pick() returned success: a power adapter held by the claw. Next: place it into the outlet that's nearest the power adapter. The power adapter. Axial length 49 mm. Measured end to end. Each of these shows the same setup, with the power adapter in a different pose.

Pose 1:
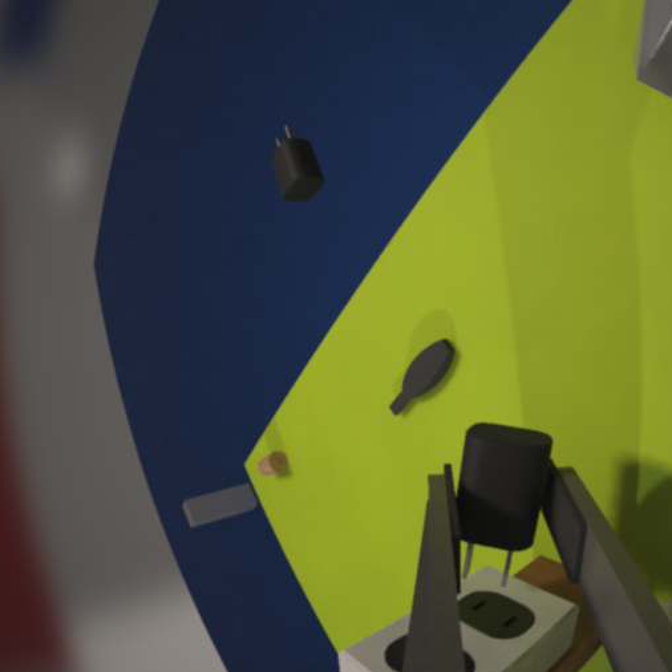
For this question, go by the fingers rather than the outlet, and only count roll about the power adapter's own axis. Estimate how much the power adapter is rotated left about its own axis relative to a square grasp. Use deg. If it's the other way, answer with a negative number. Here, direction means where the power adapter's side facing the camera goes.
16

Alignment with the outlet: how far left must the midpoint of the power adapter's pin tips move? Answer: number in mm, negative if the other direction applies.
-4

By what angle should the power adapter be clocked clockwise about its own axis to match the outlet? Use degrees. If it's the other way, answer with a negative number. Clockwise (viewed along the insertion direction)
28

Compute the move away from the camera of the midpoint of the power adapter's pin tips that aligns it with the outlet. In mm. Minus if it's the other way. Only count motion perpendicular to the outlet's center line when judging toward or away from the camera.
-3

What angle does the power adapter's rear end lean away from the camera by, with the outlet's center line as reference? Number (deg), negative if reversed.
7

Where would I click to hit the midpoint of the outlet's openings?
(494, 613)

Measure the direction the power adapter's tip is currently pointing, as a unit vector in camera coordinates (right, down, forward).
[-0.13, 0.99, 0.05]

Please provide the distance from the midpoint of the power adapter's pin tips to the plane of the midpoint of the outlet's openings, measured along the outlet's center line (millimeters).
12 mm

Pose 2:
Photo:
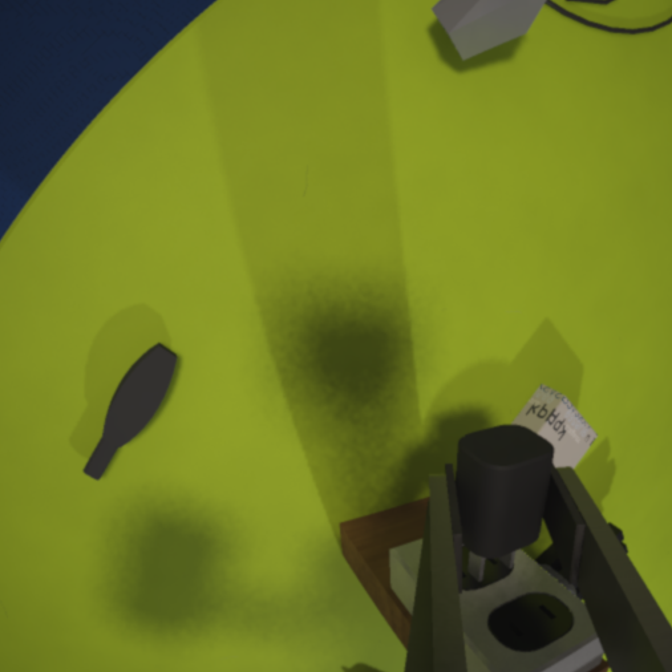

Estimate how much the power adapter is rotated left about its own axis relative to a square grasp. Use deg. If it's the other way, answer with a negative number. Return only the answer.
-29

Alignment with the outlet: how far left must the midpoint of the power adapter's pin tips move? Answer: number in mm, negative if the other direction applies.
5

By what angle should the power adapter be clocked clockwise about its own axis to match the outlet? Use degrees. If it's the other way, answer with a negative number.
0

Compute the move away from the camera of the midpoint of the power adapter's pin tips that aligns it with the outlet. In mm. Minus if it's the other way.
2

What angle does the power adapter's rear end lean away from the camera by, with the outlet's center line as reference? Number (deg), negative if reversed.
0

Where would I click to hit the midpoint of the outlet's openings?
(474, 565)

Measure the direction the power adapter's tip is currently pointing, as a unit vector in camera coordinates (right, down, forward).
[-0.04, 0.95, 0.29]

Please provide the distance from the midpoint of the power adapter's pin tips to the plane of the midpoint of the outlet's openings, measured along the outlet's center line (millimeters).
0 mm

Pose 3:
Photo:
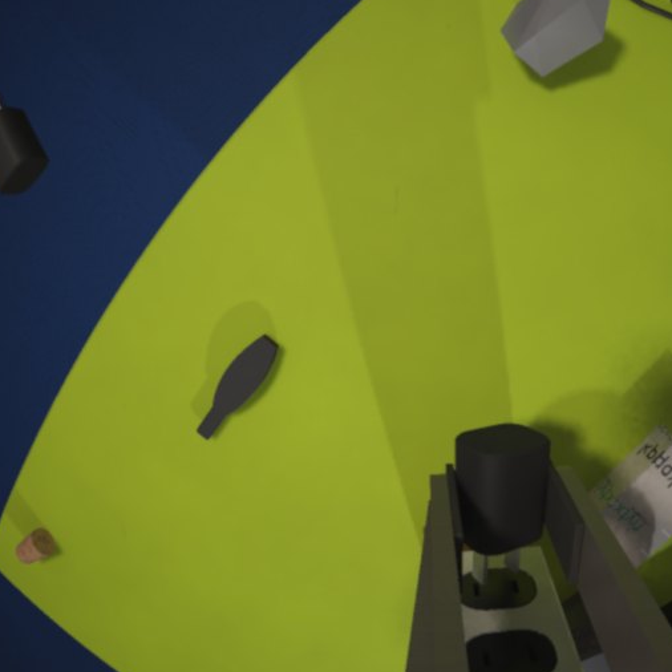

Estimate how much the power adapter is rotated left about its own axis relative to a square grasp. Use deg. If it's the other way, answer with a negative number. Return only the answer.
-27

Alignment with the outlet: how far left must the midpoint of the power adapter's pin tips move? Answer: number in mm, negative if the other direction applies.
0

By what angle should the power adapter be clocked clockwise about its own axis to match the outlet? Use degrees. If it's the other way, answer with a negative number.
27

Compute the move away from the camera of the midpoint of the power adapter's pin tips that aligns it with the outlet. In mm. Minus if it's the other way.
-3

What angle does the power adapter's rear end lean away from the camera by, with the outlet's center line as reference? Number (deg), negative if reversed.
3

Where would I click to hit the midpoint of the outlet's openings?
(495, 587)

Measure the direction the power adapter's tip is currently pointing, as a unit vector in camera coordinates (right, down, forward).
[0.00, 0.98, 0.18]

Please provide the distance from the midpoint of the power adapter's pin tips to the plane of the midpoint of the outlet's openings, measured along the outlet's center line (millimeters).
3 mm
